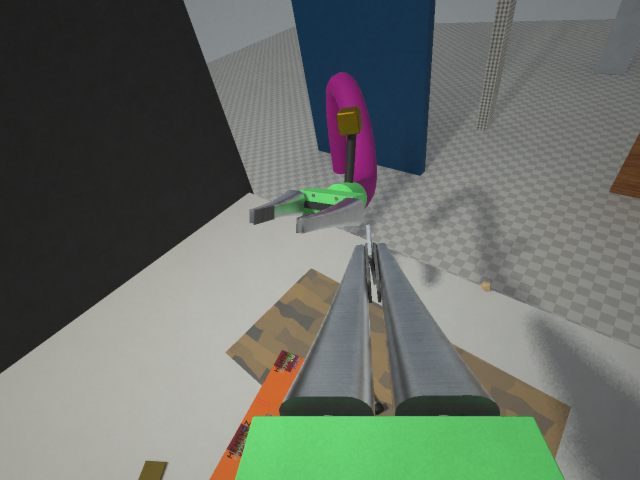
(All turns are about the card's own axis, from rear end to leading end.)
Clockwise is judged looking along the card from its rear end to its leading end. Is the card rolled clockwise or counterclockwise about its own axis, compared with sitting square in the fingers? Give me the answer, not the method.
Counterclockwise
